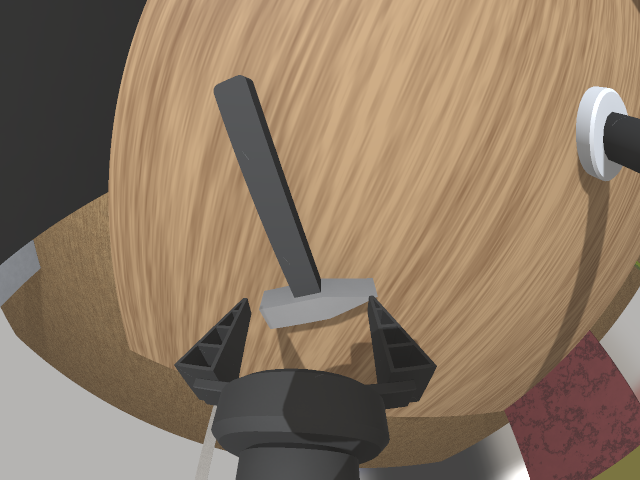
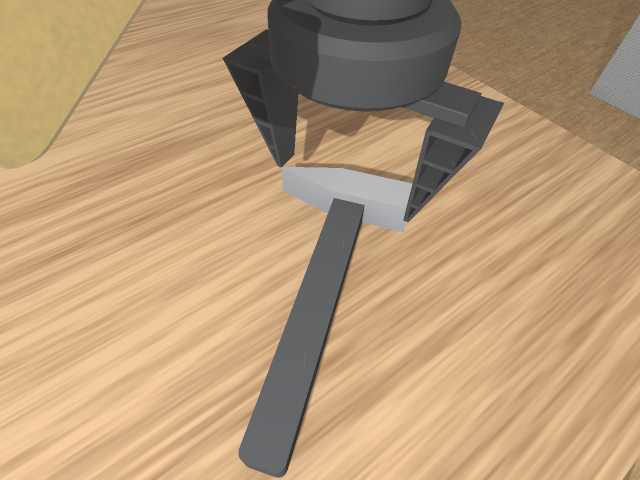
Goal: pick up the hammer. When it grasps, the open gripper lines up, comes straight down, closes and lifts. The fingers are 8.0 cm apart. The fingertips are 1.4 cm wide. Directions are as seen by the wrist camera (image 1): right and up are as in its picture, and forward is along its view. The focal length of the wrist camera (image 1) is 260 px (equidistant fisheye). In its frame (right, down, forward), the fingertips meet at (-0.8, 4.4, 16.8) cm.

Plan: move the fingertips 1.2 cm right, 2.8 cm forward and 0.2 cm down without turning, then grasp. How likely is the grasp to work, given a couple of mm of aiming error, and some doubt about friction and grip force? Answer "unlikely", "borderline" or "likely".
unlikely

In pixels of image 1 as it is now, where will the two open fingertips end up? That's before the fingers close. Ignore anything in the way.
(273, 300) and (376, 297)
